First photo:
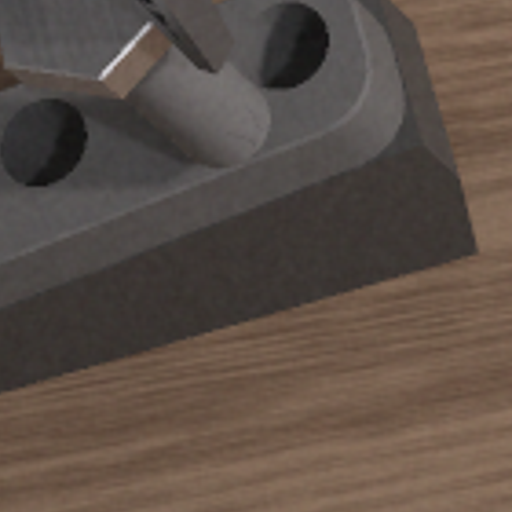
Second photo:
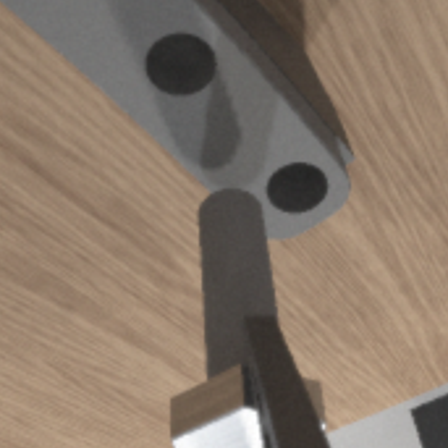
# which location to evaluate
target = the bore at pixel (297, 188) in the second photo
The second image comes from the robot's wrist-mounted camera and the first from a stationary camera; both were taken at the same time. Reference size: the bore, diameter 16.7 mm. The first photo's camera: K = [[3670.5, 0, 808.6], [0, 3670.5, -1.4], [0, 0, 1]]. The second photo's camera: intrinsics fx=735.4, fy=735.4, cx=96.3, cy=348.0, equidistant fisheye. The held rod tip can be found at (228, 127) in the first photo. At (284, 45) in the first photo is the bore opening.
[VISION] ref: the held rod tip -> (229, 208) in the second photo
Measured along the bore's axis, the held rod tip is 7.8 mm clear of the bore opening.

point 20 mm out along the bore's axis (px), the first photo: (242, 5)
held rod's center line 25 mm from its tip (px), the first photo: (178, 81)
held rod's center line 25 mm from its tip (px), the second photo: (237, 279)
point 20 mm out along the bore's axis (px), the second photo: (309, 237)
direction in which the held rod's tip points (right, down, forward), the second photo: [0.06, -0.78, 0.62]
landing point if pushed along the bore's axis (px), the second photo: (227, 190)
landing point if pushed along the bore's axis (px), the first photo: (245, 141)
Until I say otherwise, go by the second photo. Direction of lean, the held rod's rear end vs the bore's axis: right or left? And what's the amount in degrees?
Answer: 1° left
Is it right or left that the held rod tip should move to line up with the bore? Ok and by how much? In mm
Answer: 18 mm right
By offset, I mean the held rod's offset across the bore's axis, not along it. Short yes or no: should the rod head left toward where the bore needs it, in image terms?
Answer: No
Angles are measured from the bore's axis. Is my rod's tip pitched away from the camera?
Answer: No.
